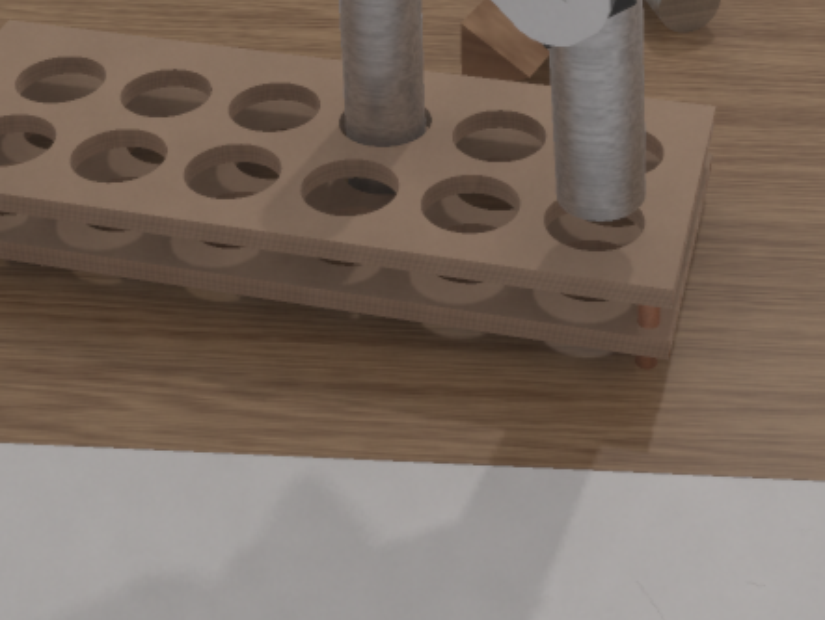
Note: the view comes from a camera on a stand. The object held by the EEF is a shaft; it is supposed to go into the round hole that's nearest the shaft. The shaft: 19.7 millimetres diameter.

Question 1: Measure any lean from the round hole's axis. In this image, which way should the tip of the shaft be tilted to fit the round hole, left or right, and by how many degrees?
Left, 3 degrees
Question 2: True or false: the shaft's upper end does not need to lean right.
false
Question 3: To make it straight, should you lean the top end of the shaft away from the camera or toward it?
away
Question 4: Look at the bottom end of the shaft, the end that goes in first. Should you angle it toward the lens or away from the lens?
toward
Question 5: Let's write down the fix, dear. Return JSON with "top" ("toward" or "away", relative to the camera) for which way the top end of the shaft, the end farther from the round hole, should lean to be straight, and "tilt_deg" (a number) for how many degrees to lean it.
{"top": "away", "tilt_deg": 2}
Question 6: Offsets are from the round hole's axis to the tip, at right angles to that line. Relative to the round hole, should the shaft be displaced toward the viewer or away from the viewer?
Away from the viewer
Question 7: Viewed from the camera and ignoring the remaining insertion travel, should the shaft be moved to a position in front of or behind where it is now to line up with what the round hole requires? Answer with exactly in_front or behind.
behind
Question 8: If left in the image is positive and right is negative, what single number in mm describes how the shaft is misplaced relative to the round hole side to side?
-1.3 mm
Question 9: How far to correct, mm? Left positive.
1.3 mm
